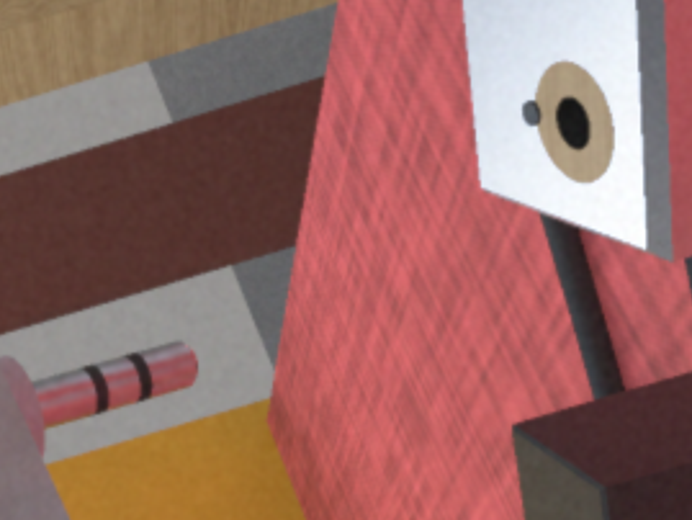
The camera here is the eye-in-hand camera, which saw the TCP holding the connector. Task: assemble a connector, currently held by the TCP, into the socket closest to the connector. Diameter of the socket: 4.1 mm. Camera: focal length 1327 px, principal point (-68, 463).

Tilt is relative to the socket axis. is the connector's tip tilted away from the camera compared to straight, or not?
yes
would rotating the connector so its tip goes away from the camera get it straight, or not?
no
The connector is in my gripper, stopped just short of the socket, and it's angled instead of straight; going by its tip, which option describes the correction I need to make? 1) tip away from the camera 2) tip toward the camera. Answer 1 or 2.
2
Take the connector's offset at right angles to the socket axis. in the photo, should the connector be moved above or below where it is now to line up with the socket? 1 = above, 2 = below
1
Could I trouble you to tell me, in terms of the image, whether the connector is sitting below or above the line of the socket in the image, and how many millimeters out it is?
Below, 7.1 mm
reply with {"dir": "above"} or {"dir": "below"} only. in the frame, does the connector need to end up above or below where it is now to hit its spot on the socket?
{"dir": "above"}
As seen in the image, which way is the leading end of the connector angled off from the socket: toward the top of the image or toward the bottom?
bottom
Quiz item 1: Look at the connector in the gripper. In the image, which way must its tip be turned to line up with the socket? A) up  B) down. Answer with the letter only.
A
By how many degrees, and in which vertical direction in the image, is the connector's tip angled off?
4° down
